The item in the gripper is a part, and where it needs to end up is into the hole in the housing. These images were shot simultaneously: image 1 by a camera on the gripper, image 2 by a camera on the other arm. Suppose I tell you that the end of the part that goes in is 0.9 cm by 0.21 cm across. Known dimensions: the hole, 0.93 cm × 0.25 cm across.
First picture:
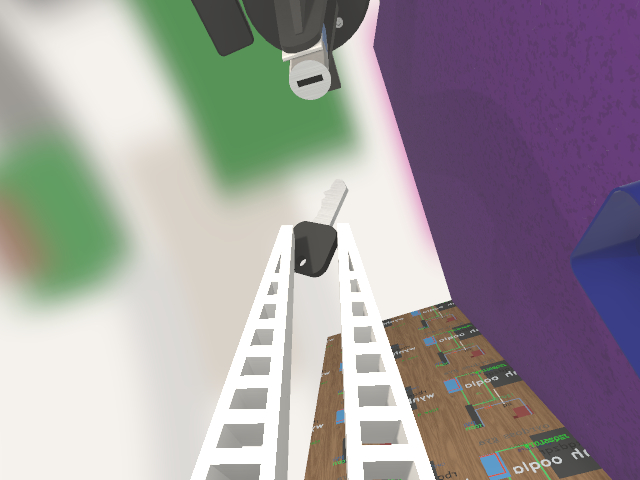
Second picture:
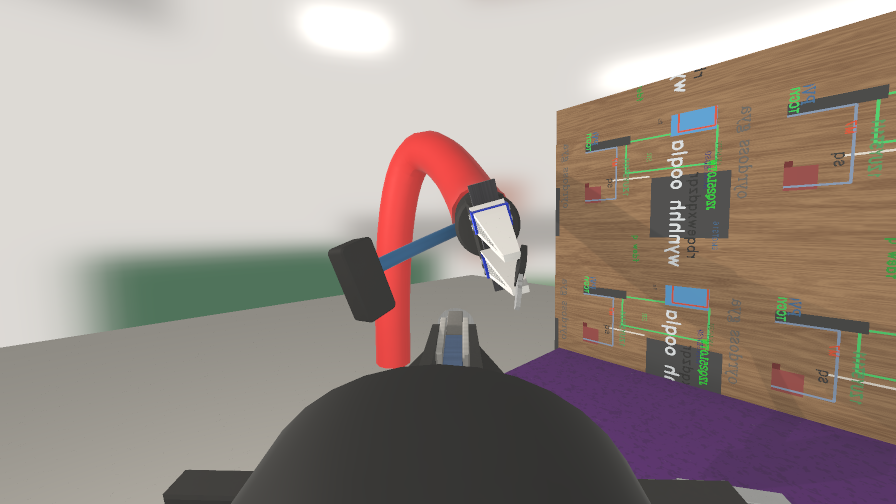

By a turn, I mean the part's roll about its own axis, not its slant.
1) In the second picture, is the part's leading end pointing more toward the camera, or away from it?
Toward

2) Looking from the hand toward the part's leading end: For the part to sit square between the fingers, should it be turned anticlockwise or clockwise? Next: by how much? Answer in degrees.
26 deg clockwise

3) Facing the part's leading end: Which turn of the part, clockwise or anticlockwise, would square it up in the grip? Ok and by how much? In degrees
26 deg anticlockwise

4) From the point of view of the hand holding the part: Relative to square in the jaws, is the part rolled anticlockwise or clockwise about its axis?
Anticlockwise

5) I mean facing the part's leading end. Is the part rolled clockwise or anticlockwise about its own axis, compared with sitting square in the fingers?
Clockwise
